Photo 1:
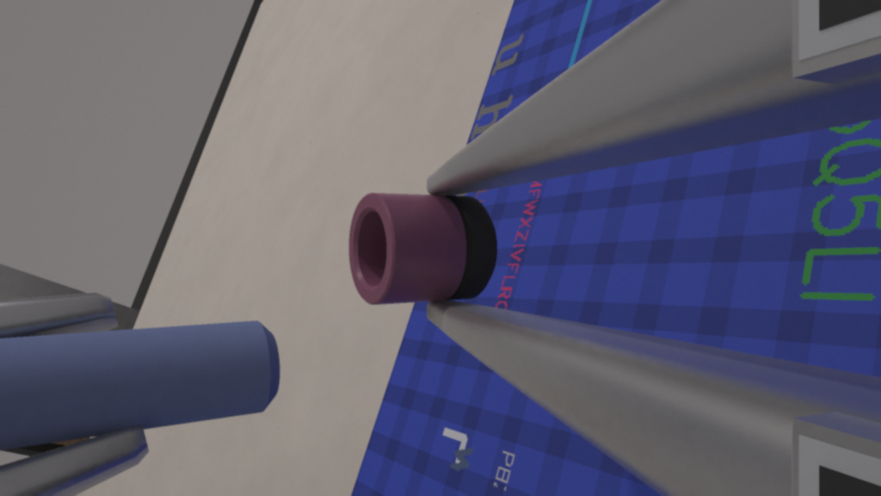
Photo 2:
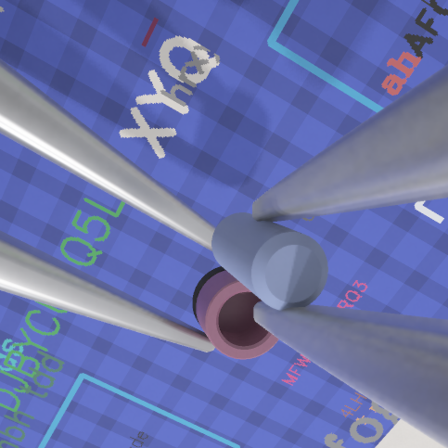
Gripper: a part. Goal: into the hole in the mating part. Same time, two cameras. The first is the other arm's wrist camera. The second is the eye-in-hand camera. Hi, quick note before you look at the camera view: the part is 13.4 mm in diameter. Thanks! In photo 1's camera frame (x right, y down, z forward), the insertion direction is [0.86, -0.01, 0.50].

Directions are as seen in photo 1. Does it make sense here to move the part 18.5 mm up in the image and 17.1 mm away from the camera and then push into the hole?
Yes. It's already straight, so go ahead.
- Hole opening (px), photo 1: (368, 248)
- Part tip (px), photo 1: (271, 364)
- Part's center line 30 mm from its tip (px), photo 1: (29, 390)
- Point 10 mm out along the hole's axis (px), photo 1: (319, 249)
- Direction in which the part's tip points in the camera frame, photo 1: [0.86, -0.01, 0.50]
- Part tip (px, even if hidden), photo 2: (239, 242)
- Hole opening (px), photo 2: (246, 319)
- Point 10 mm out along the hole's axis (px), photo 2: (255, 329)
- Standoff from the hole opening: 24.2 mm
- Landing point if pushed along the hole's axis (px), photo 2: (218, 229)
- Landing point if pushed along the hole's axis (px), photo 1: (414, 349)
